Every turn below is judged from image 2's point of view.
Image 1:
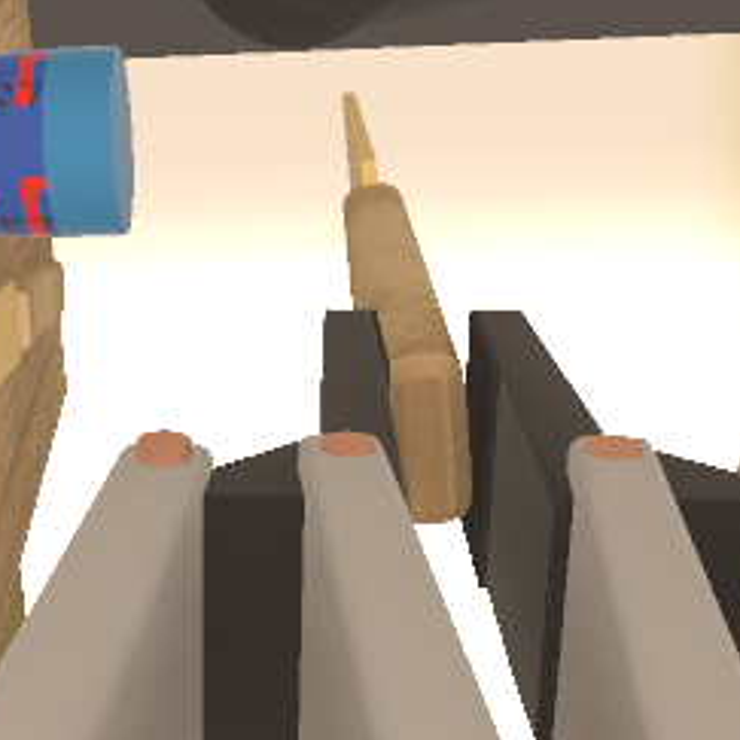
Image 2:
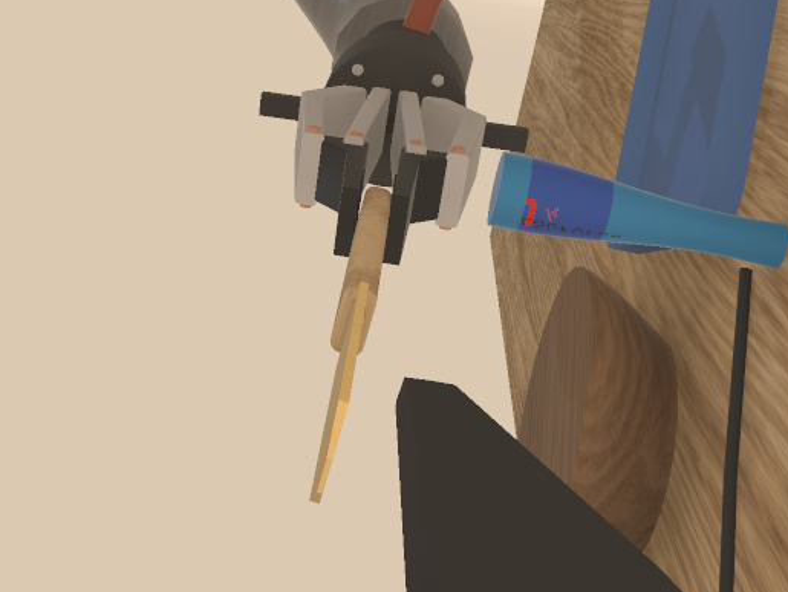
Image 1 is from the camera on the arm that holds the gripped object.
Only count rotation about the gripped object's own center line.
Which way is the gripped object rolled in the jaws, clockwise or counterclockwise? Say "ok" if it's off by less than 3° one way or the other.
Clockwise

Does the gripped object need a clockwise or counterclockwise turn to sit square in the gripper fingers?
Counterclockwise
